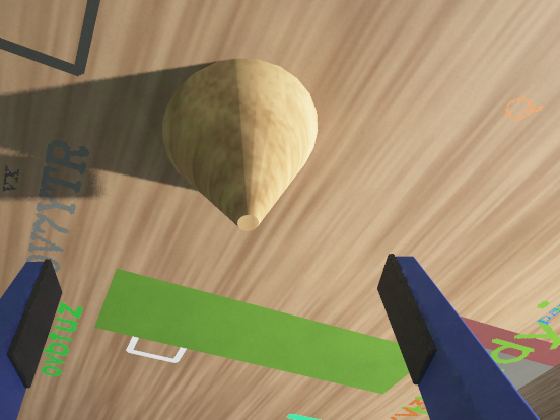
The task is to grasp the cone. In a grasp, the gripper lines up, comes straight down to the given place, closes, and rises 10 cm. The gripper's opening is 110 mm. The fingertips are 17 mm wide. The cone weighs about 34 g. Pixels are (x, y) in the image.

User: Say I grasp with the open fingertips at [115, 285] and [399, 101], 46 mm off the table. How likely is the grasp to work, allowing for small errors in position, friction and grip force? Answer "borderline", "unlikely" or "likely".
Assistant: borderline
